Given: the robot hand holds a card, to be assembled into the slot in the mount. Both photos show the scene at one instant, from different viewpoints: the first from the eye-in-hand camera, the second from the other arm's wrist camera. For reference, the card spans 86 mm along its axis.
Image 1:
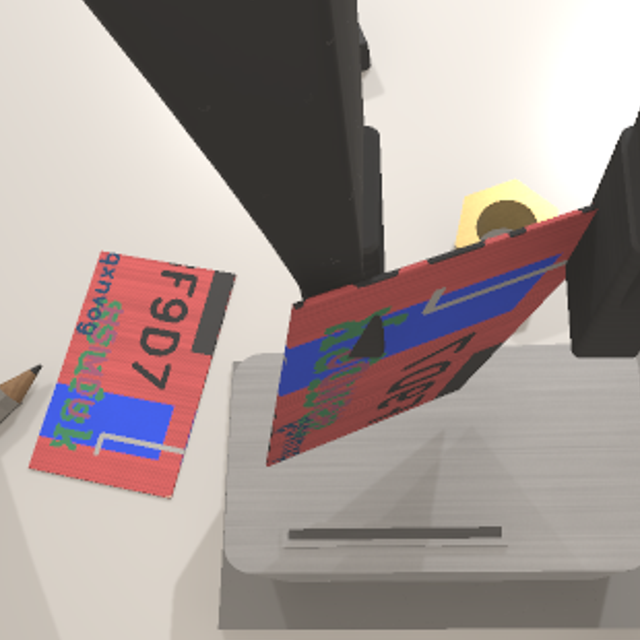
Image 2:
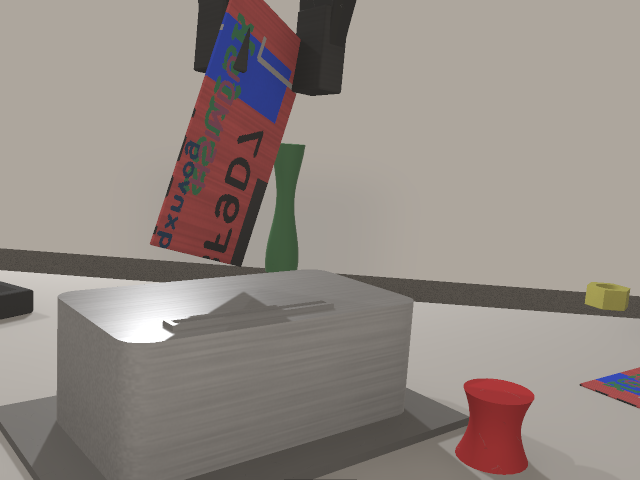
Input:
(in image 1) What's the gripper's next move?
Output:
Tilt the card's tail end 17.5° left, pivoting on its tip. Twist it 25.6° clockwise, as seen from its tail end. Move the card 5.8 mm right and 25.8 mm down in the image. Then slide it straight in.
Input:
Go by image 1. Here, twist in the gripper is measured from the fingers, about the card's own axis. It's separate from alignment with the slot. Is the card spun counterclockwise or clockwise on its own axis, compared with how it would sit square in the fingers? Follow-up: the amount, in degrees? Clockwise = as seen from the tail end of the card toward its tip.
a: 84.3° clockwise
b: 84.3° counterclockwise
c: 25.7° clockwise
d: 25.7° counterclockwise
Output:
d
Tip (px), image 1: [366, 425]
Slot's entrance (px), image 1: [393, 533]
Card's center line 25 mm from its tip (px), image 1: [387, 393]
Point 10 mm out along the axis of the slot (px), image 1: [390, 528]
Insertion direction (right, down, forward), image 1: [0.07, 0.21, 0.97]
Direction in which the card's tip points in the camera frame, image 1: [-0.23, 0.20, 0.95]
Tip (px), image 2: [200, 257]
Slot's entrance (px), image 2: [255, 310]
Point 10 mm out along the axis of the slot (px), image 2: [256, 279]
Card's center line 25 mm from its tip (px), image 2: [223, 186]
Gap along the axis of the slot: 12.7 mm
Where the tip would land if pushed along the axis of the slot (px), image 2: [198, 294]
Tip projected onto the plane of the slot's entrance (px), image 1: [372, 438]
